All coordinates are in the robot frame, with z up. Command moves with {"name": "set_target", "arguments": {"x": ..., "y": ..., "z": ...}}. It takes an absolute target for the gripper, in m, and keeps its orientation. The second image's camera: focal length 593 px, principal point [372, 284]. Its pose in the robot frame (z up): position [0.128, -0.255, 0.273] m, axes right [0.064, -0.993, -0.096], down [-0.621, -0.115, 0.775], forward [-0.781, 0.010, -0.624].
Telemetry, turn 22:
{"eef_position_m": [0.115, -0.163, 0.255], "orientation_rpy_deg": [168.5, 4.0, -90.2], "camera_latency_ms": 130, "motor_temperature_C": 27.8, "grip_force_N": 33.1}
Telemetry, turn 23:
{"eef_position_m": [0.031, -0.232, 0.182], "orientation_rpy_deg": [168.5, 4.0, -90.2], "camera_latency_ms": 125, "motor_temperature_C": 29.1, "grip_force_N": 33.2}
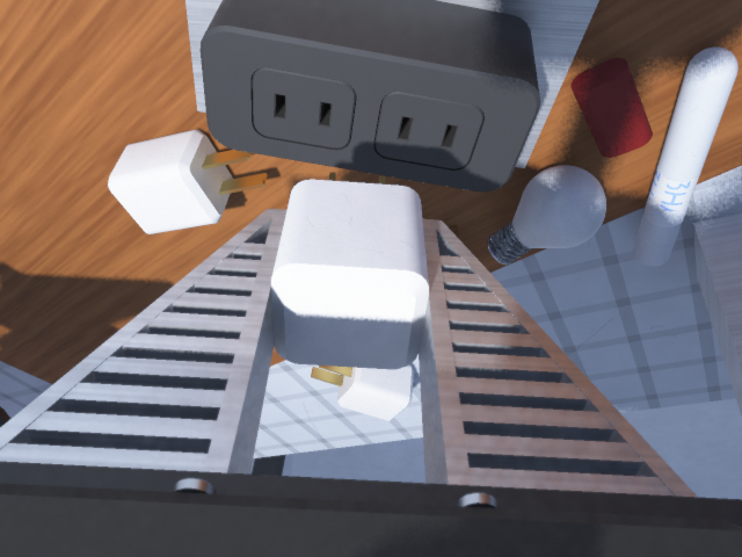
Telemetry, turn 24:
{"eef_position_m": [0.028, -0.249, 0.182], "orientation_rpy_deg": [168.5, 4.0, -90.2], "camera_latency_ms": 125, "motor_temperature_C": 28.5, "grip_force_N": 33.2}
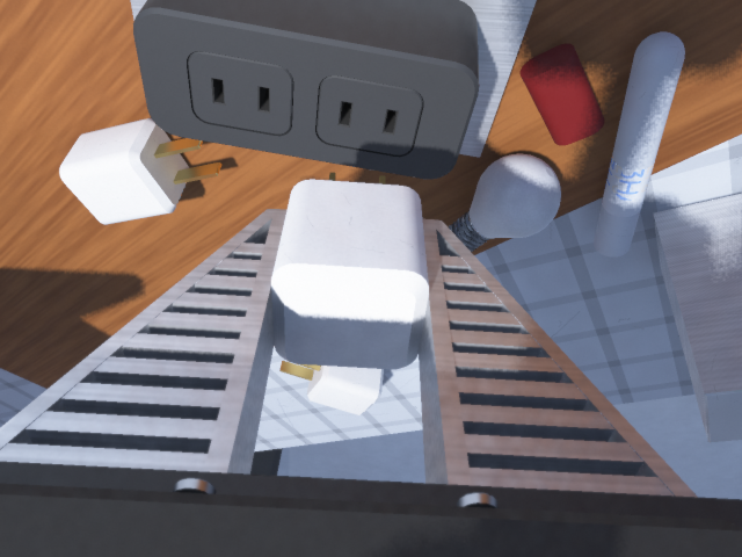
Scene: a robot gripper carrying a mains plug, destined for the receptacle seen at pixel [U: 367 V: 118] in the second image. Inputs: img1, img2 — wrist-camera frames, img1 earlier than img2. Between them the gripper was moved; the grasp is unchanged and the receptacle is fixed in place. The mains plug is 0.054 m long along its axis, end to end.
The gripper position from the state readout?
[0.028, -0.249, 0.182]
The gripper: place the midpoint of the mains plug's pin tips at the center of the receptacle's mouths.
{"name": "set_target", "arguments": {"x": 0.032, "y": -0.249, "z": 0.159}}
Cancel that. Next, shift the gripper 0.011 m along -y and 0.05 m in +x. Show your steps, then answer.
Now at [0.028, -0.249, 0.182]
Move by [0.050, -0.011, 0.000]
x: 0.028 + 0.050 = 0.078
y: -0.249 - 0.011 = -0.260
z: 0.182 + 0.000 = 0.182
=> {"name": "set_target", "arguments": {"x": 0.078, "y": -0.260, "z": 0.182}}
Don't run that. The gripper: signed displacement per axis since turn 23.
[-0.003, -0.017, 0.000]
